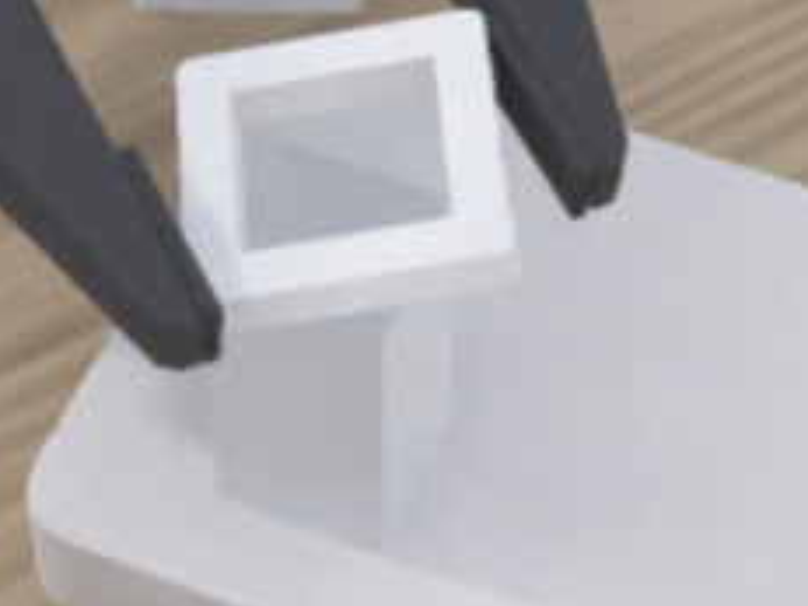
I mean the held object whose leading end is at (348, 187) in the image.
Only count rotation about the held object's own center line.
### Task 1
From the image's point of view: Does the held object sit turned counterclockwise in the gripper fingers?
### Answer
No
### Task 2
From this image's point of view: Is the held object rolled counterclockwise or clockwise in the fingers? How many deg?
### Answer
23.2° clockwise
